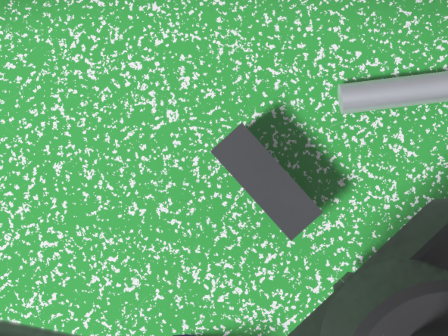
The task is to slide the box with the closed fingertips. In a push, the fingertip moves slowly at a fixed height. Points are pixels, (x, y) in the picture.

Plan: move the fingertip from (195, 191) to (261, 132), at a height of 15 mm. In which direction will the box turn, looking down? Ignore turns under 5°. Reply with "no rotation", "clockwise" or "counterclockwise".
clockwise
